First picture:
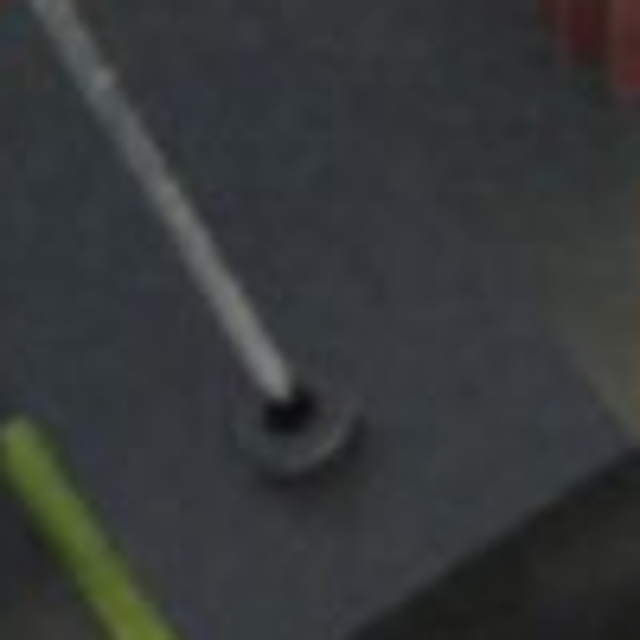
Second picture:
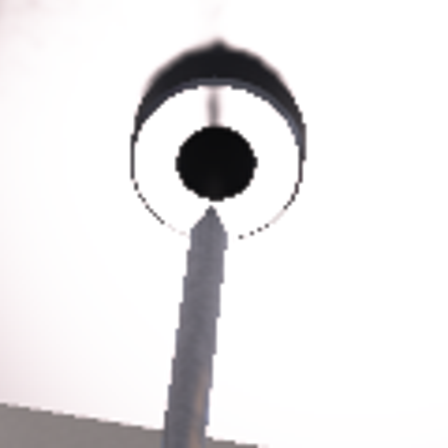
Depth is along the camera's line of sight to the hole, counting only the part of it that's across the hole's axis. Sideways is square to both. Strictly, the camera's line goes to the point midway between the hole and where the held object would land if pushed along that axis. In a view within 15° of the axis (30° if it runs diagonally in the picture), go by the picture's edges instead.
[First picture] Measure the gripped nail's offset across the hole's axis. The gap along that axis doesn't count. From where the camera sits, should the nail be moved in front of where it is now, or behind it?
behind
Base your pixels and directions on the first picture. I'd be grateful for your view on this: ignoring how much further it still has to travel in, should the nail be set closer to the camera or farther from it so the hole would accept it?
farther
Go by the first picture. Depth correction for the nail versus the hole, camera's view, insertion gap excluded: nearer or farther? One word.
farther
